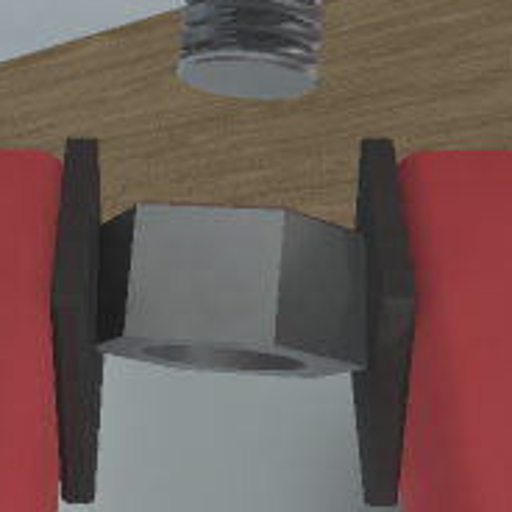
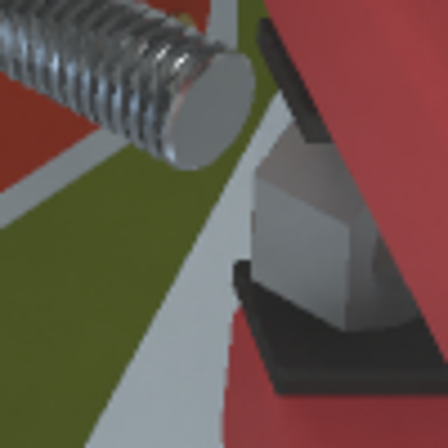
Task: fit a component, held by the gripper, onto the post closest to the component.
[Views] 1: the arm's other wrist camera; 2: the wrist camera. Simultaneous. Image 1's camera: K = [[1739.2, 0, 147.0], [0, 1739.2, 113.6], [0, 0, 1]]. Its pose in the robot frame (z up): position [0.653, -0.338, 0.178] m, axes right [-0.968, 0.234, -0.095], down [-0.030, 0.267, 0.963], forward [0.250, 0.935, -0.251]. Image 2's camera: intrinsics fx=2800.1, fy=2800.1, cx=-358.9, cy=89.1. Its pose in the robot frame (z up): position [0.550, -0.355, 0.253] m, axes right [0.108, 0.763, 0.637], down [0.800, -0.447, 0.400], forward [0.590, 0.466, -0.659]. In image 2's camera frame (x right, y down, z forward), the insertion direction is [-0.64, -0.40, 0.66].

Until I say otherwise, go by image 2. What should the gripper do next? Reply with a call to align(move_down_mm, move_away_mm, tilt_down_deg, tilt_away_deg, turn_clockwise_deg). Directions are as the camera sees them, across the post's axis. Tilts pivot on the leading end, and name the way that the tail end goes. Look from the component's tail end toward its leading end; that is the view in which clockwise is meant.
align(-0.1, 0.0, 0, 0, 0)
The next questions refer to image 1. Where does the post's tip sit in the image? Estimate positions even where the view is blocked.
(247, 80)
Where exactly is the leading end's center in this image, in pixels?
(234, 229)
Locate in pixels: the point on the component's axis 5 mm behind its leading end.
(228, 304)
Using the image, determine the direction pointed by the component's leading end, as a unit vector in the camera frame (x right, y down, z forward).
[0.09, -0.96, 0.25]
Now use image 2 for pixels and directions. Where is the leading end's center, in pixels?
(323, 172)
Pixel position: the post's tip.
(213, 113)
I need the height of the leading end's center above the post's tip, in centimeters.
1.0
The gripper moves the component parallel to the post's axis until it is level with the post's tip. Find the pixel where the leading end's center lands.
(212, 114)
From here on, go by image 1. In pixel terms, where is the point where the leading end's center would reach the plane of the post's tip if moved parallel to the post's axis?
(246, 80)
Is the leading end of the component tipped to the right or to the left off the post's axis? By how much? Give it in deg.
0°
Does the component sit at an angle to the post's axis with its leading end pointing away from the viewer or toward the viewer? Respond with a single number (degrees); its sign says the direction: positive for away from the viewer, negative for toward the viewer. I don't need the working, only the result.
0
